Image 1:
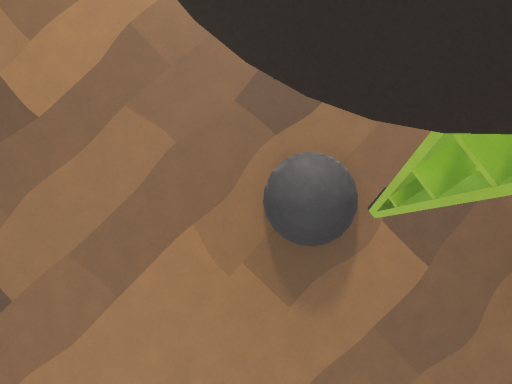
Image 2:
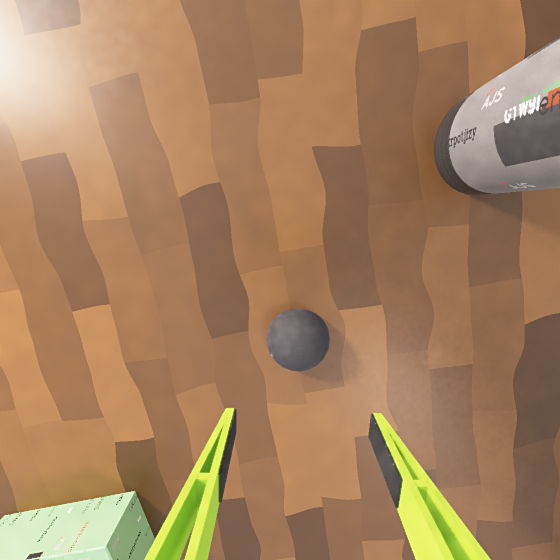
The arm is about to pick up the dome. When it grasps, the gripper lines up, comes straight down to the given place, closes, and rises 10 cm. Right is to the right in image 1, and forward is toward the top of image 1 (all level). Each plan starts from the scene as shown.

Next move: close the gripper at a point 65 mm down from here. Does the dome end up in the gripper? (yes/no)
no

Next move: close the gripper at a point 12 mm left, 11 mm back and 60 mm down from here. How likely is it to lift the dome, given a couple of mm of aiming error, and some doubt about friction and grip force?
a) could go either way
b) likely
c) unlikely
c

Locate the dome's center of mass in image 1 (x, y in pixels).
[311, 195]
